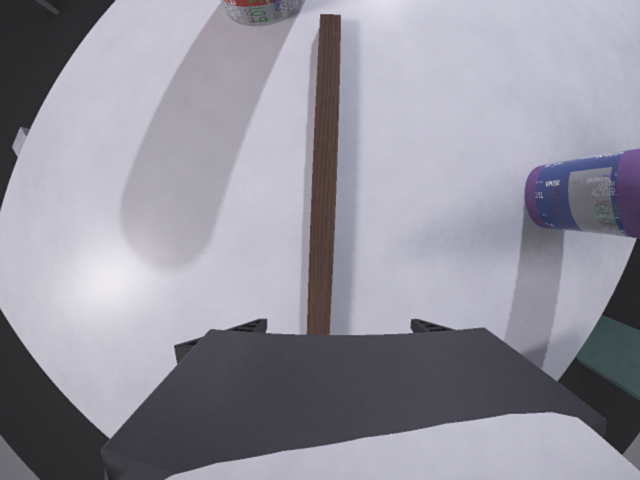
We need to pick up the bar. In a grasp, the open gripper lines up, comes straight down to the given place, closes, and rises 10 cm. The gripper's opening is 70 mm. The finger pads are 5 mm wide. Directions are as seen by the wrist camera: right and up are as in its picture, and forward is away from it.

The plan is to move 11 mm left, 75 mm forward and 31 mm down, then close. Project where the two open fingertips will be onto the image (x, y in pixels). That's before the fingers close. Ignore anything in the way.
(271, 334) and (363, 335)

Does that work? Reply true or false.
true

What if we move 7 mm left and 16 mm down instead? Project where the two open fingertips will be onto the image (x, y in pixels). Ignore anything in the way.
(254, 352) and (394, 353)

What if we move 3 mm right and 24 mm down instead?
(276, 368) and (413, 366)
